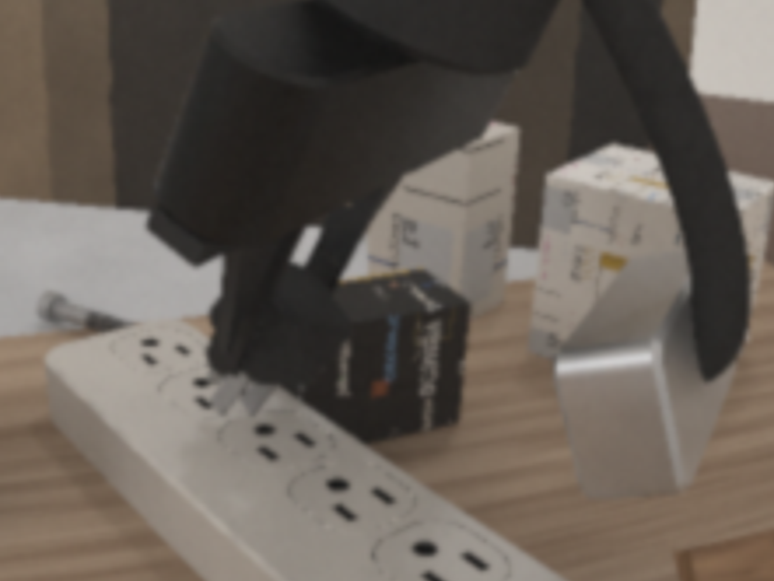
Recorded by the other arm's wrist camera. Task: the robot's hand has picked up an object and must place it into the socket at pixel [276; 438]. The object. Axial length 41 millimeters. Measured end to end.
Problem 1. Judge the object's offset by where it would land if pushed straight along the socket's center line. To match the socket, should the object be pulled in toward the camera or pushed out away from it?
Pulled in

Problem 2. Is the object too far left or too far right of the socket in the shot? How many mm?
Left, 15 mm

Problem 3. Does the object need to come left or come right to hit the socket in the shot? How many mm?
Right, 15 mm

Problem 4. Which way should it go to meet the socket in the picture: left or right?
Right

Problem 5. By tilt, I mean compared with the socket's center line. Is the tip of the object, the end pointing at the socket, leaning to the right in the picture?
No

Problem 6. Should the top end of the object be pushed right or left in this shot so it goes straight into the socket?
Left.

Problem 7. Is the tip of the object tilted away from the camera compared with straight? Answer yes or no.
yes

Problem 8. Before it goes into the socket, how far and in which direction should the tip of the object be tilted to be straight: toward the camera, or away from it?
6.5° toward the camera
